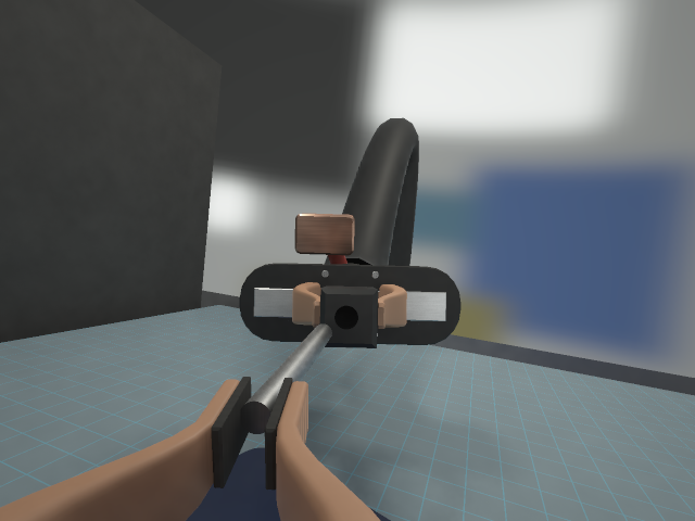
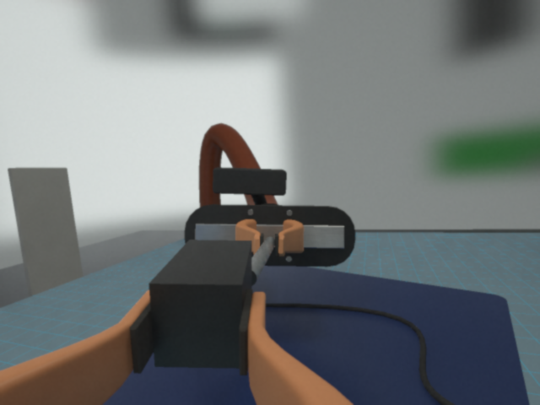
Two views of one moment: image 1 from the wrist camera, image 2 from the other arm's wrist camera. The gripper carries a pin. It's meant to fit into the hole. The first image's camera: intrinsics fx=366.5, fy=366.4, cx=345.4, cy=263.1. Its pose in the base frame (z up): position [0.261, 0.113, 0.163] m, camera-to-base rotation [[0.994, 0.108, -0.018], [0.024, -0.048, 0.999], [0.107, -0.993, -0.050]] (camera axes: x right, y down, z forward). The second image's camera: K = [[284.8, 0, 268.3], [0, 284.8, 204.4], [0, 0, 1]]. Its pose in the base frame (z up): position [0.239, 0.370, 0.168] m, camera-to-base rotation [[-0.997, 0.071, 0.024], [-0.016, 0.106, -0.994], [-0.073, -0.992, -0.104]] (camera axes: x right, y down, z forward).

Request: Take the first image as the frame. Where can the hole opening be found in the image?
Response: (346, 317)
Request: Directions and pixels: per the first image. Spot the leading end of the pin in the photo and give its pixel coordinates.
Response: (323, 332)
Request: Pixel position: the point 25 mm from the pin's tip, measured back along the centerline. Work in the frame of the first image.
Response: (307, 351)
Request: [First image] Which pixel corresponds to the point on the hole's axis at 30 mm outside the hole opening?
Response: (345, 328)
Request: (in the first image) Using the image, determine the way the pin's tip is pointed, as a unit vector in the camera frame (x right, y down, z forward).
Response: [0.14, -0.07, 0.99]
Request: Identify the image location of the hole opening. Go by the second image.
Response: (224, 266)
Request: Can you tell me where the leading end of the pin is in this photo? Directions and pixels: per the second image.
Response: (248, 278)
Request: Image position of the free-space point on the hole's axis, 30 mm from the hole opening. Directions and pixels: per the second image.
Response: (234, 242)
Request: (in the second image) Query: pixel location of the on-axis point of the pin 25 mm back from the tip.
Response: (258, 261)
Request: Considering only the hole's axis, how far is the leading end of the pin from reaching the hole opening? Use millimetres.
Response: 2.8 mm
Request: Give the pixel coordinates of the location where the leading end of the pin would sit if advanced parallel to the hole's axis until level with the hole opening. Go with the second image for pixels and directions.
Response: (247, 281)
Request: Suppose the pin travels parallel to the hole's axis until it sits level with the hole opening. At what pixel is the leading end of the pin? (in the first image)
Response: (323, 331)
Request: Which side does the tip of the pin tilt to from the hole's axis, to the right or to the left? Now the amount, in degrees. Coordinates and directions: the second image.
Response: 9 degrees left
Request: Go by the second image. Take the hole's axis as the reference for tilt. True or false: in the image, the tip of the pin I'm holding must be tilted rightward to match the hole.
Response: True
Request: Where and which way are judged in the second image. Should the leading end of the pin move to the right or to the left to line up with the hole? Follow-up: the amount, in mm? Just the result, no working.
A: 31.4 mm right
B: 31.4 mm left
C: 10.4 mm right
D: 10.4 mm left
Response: D
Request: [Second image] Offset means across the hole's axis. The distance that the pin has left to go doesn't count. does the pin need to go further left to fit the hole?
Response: yes
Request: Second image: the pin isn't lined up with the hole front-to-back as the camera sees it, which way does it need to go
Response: forward, toward the camera
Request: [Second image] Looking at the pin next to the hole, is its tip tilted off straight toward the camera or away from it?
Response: Its tip is tilted off toward the camera.
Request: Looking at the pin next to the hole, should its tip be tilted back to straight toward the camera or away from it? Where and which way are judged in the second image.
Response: Its tip should be tilted back away from the camera.
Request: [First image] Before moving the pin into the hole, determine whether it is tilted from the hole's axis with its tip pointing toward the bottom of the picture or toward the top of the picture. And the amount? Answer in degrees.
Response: 6 degrees up
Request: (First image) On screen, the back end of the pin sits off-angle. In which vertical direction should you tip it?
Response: Up
